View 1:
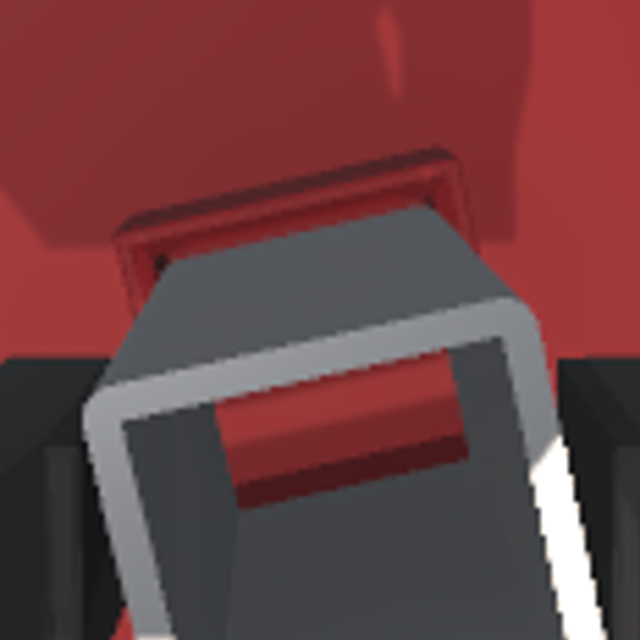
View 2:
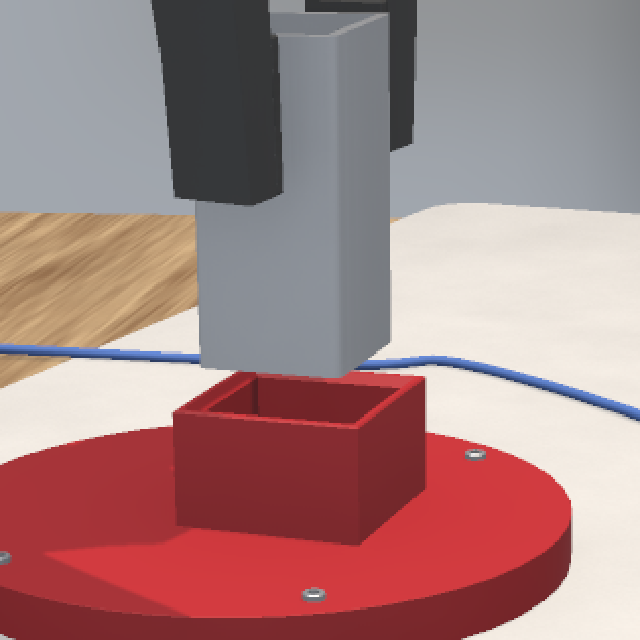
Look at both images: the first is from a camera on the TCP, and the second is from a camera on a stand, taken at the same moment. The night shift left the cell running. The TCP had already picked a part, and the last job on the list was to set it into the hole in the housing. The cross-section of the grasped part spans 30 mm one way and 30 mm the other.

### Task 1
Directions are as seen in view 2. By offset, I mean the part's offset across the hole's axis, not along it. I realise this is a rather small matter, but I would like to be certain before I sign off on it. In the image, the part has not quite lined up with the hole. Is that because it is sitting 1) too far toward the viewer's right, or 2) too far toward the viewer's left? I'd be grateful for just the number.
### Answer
2
